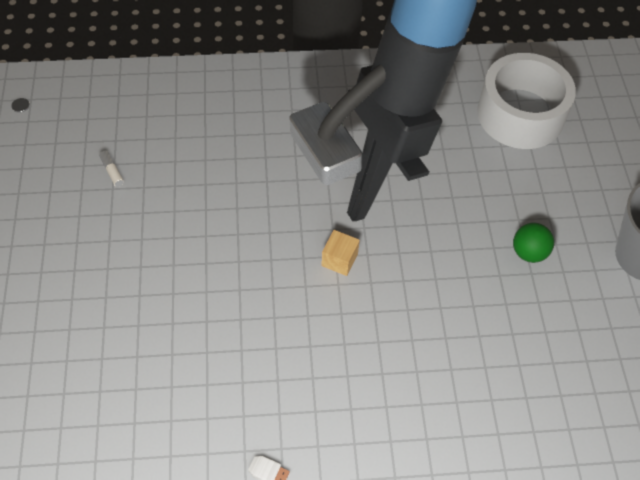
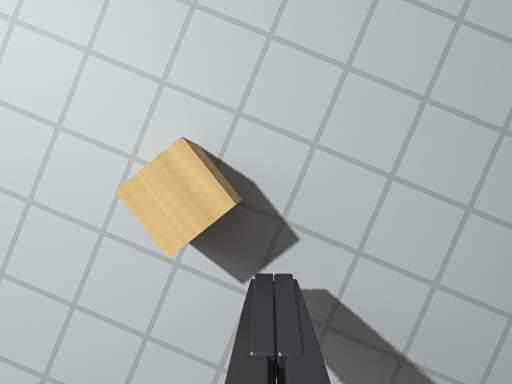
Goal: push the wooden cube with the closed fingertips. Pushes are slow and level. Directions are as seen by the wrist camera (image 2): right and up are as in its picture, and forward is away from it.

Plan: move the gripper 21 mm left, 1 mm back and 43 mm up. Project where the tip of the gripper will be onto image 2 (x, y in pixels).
(214, 170)

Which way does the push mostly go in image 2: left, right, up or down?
up

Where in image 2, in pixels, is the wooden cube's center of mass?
(185, 195)

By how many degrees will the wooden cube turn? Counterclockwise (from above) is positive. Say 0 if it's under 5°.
51
